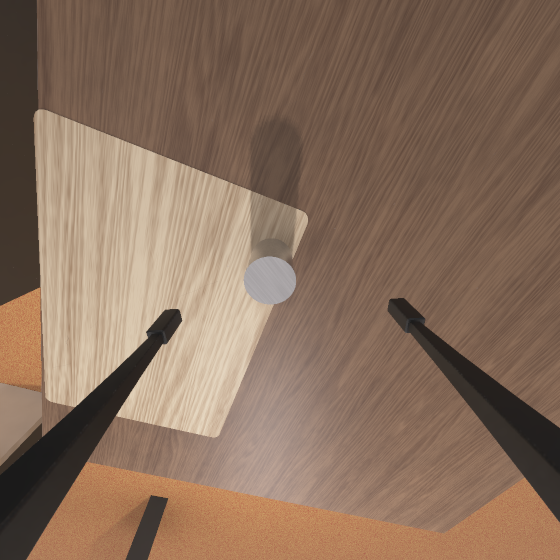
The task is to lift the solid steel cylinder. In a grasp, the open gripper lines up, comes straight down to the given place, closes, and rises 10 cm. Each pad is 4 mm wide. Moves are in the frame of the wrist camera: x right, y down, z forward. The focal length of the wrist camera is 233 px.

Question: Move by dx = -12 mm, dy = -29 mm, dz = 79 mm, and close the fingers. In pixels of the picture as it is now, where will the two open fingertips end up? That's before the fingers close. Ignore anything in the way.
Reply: (206, 265) and (328, 259)

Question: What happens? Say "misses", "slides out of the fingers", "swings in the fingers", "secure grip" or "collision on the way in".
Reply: secure grip

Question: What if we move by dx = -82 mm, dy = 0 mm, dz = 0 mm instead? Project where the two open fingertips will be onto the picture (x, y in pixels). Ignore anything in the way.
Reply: (12, 314) and (216, 305)

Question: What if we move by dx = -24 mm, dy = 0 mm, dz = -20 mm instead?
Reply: (101, 322) and (350, 310)

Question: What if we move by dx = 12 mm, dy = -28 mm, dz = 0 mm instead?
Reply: (206, 258) and (412, 247)

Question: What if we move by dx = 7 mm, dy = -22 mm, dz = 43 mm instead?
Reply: (218, 273) and (367, 265)
